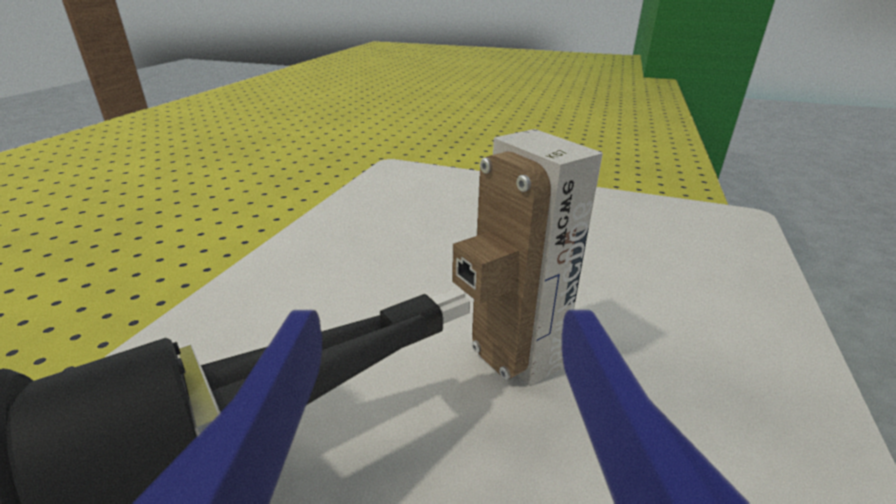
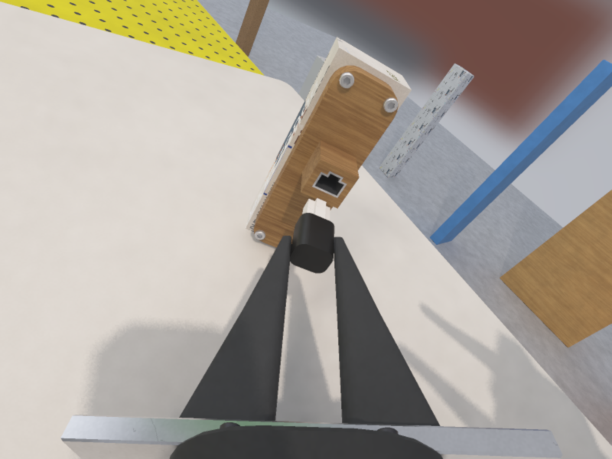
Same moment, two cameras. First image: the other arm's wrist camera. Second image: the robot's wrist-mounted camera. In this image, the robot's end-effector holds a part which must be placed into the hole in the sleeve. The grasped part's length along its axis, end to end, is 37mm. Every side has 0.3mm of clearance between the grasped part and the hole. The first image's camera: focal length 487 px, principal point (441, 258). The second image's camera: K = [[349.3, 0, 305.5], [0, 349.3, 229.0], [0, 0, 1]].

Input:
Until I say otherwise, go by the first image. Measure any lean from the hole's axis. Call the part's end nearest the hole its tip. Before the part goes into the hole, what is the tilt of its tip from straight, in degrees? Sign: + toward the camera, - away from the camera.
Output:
+3.2°

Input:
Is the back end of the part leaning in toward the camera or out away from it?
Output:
away

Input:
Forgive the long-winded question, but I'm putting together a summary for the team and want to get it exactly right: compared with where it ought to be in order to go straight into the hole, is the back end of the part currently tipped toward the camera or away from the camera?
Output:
Away

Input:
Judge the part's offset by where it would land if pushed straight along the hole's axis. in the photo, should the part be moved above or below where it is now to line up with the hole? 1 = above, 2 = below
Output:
1

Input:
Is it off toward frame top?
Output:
No

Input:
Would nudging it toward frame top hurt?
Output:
No

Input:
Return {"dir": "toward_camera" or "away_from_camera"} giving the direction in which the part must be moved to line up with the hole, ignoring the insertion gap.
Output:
{"dir": "toward_camera"}
